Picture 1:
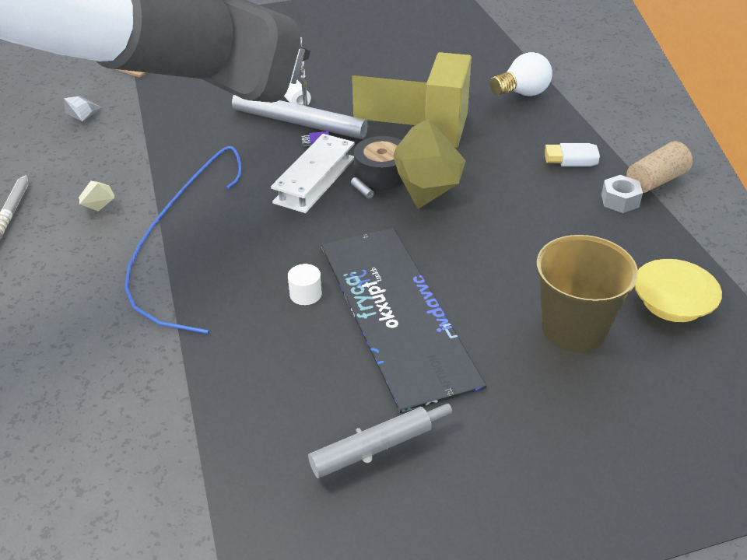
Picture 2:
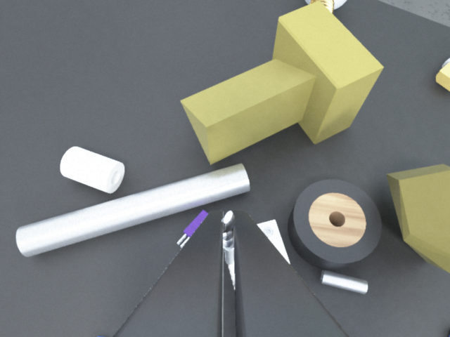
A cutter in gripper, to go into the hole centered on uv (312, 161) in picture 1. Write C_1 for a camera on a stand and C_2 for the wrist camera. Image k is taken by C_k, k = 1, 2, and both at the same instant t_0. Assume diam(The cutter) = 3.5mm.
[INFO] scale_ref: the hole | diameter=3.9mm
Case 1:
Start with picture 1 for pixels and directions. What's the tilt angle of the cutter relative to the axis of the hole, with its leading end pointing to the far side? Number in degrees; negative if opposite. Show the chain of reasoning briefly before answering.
Leading end at (305, 105)
30 mm back along its center line: (302, 69)
If it were straight, that would be at (302, 69)
The difference has a component of 0.1 px to the far side
At about 0.66 px/mm, that's 0.1 / 0.66 = 0.2 mm
Its tail end leans asin(0.2 / 30) = 0° that way
Answer: 0
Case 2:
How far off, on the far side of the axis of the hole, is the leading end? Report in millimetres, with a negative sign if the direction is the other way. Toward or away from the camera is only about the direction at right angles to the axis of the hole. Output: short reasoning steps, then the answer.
Leading end at (305, 105), hole at (312, 161)
Gap along the axis ≈ 36.8 mm
Pushed straight in, it lands at (309, 146)
Its miss has a component of 15.8 px to the far side
Scale that way ≈ 0.72 px/mm
Offset = 15.8 / 0.72 = 21.9 mm
Answer: 21.9
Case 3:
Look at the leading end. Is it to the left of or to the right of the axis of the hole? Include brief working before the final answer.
Leading end at (305, 105), hole at (312, 161)
Gap along the axis ≈ 36.8 mm
Pushed straight in, it lands at (309, 146)
Its miss has a component of 1.9 px left
Scale that way ≈ 1.29 px/mm
Offset = 1.9 / 1.29 = 1.5 mm
Answer: left
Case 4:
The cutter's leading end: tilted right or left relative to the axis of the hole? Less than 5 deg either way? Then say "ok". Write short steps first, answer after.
Leading end at (305, 105)
30 mm back along its center line: (302, 69)
If it were straight, that would be at (302, 69)
The difference has a component of 0.3 px left
At about 1.36 px/mm, that's 0.3 / 1.36 = 0.2 mm
Its tail end leans asin(0.2 / 30) = 0° that way
Answer: ok
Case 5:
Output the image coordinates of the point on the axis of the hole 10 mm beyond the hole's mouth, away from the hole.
(311, 150)
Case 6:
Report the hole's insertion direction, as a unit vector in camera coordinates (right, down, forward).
[0.02, 0.74, 0.67]
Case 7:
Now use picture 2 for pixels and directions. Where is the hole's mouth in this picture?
(267, 306)
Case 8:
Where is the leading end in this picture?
(229, 260)
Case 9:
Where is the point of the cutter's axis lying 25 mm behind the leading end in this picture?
(229, 245)
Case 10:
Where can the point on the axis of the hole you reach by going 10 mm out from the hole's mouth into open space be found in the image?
(269, 304)
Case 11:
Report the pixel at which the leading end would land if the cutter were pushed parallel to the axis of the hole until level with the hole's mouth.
(229, 275)
